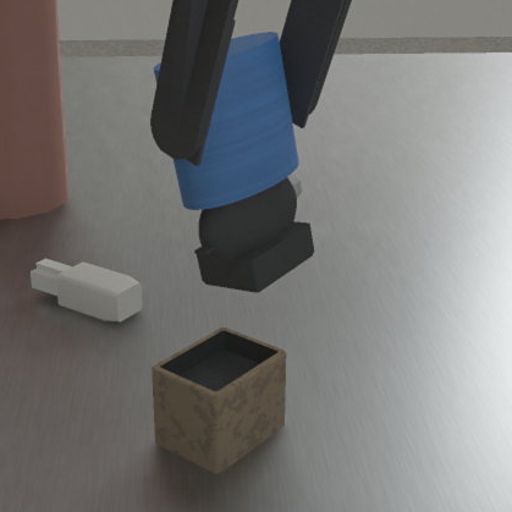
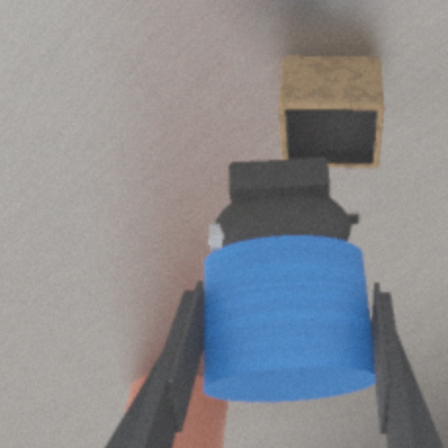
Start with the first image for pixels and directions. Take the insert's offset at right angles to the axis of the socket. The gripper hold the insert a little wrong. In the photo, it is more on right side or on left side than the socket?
Right side
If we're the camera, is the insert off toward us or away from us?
away from us
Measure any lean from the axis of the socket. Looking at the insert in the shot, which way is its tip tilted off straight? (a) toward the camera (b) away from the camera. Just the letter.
a
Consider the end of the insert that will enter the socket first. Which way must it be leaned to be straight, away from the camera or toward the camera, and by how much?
Away from the camera, 2°
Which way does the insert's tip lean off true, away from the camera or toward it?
Toward
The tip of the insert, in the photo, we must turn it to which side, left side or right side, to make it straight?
left
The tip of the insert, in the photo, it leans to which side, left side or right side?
right
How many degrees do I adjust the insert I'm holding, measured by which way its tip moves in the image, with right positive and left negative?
-10°
